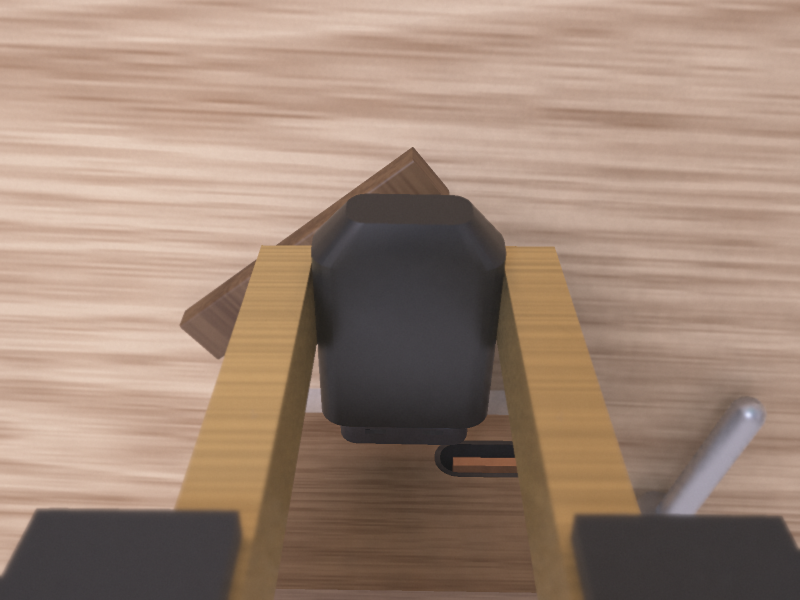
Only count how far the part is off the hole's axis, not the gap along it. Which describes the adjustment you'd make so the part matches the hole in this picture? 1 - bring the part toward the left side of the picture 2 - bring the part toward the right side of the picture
2
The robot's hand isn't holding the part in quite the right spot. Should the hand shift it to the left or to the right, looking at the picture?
It should shift it to the right.
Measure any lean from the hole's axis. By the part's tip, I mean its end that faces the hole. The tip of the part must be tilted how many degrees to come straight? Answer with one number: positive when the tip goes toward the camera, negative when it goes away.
+3.8°
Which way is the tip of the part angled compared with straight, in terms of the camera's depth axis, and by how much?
Away from the camera, 3.8°
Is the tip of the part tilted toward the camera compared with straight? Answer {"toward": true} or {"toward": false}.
{"toward": false}
